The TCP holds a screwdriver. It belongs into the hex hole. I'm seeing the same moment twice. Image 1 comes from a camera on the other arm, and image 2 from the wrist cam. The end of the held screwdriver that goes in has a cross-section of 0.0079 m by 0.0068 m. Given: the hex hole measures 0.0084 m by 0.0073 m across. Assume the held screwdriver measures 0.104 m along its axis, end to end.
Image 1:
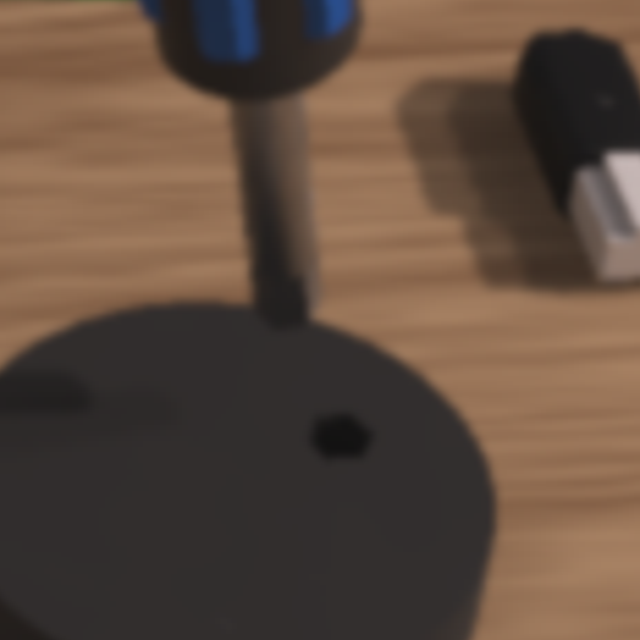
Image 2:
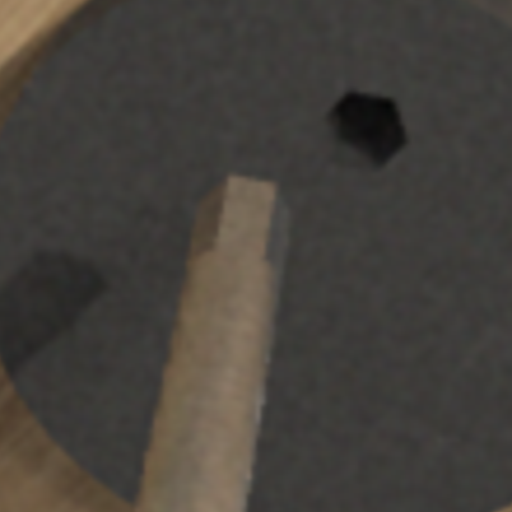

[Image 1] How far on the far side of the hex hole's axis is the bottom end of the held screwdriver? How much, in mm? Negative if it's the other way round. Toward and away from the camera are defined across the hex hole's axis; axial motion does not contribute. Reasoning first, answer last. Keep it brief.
Image 1: leading end at (288, 307), hex hole at (338, 436)
Image 2: leading end at (246, 206), hex hole at (363, 131)
Let g be the gap along the axis, d the offset away from image 1's camera, and s the offset to the right in image 1
s ≈ -7.6 mm
In image 1 it looks 13.8 mm out along the axis: 0.72 g + 0.69 d + 0.01 s = 13.8
In image 2 it looks 7.9 mm out along the axis: 0.4 g - 0.69 d - 0.6 s = 7.9
Solving: g = 15.4 mm, d = 4.1 mm
Answer: 4.1
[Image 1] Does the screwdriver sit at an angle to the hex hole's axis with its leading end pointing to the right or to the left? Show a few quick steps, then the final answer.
Leading end at (288, 307)
30 mm back along its center line: (269, 133)
If it were straight, that would be at (313, 96)
The difference has a component of 38.2 px to the left
At about 9.62 px/mm, that's 38.2 / 9.62 = 4.0 mm
Its rear end leans asin(4.0 / 30) = 8° that way, so its leading end points to the right
Answer: right
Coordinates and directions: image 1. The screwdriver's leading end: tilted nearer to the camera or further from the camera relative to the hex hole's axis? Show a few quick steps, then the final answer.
If it were straight, the screwdriver would be seen about 49° from end-on
It's seen about 38° from end-on
Its rear end leans 49 - 38 = 11° nearer to the camera, so its leading end points further from the camera
Answer: further
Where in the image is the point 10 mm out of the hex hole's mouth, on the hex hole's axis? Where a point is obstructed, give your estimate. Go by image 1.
(348, 373)
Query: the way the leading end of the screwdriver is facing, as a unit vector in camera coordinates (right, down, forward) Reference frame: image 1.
[0.22, 0.61, 0.76]
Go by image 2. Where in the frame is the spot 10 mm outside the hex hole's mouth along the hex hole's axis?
(354, 178)
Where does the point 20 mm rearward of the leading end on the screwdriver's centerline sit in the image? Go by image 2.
(216, 369)
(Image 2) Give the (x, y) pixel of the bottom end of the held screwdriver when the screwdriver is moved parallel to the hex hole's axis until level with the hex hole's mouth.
(266, 134)
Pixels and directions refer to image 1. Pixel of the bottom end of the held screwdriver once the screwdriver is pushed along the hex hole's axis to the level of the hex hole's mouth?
(276, 403)
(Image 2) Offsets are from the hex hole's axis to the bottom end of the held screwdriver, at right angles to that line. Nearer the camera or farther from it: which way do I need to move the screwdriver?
Nearer the camera.
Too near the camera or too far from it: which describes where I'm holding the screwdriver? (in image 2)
Too far from it.
